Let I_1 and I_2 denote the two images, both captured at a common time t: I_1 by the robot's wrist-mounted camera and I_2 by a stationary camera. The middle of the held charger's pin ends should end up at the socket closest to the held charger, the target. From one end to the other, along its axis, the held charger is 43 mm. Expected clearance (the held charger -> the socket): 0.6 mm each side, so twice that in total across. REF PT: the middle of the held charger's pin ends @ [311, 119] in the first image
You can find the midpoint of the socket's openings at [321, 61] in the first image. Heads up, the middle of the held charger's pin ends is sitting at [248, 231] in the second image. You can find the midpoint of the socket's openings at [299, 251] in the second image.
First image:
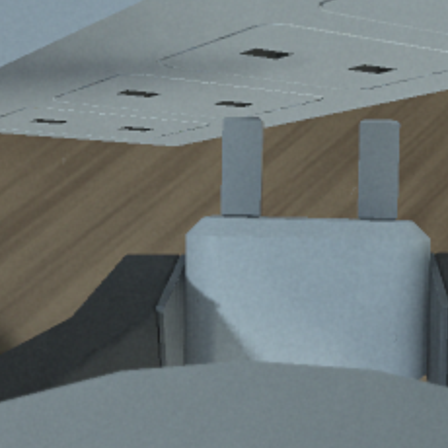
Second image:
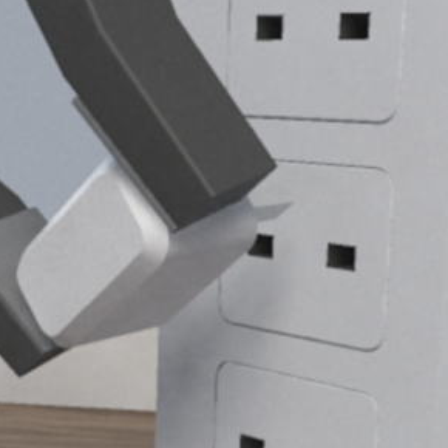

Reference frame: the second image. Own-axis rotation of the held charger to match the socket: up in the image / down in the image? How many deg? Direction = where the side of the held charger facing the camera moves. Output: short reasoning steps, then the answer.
Across its leading end, its midline runs from [243, 223] to [253, 240]
Matched to the socket, that would run from [248, 221] to [248, 241]
So it's rolled about 38° up in the image
Final answer: 38° down

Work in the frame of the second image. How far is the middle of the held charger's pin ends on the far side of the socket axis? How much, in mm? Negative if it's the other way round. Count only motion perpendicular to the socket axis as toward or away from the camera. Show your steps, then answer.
The second image: leading end at [248, 231], socket at [299, 251]
The first image: leading end at [311, 119], socket at [321, 61]
Let g be the gap along the axis, d the offset away from the second image's camera, and s the offset downward in the second image
s ≈ -4.4 mm
In the second image it looks 10.0 mm out along the axis: 0.65 g + 0.76 d + 0.01 s = 10.0
In the first image it looks 9.1 mm out along the axis: 0.98 g - 0.1 d + 0.18 s = 9.1
Solving: g = 10.5 mm, d = 4.2 mm
Final answer: +4.2

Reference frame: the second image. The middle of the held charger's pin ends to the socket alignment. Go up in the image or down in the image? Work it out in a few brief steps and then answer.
Leading end at [248, 231], socket at [299, 251]
Gap along the axis ≈ 10.5 mm
Pushed straight in, it lands at [282, 230]
Its miss has a component of 21.2 px up in the image
Scale that way ≈ 4.79 px/mm
Offset = 21.2 / 4.79 = 4.4 mm
Final answer: Down

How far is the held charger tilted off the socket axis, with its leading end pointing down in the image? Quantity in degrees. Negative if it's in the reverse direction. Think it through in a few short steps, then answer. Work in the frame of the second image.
Leading end at [248, 231]
30 mm back along its center line: [134, 249]
If it were straight, that would be at [132, 235]
The difference has a component of 14.1 px down in the image
At about 5.66 px/mm, that's 14.1 / 5.66 = 2.5 mm
Its tail end leans asin(2.5 / 30) = 5° that way, so its leading end points up in the image
Final answer: -5
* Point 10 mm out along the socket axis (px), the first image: [321, 121]
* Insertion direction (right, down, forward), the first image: [-0.01, -1.00, 0.02]
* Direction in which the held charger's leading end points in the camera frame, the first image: [0.02, -1.00, -0.06]
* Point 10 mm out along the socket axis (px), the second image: [267, 253]
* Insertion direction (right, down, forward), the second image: [0.57, -0.11, 0.82]
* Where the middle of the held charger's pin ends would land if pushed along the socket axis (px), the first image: [311, 54]
